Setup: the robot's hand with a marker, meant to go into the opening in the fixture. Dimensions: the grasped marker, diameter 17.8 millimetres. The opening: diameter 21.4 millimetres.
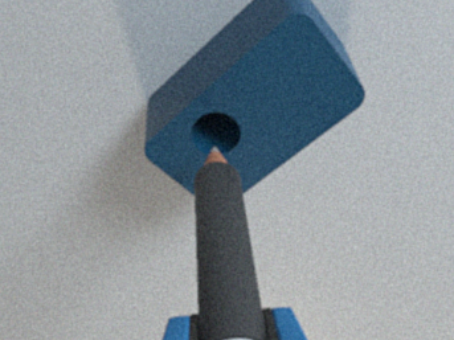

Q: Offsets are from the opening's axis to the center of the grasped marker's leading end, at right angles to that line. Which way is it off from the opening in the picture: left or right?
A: Left

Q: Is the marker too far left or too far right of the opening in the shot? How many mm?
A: Left, 1.3 mm

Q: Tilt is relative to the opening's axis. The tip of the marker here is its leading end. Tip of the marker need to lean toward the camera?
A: Yes

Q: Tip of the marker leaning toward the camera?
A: No

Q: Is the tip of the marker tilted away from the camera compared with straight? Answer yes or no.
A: yes

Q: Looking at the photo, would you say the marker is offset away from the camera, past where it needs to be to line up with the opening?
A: Yes
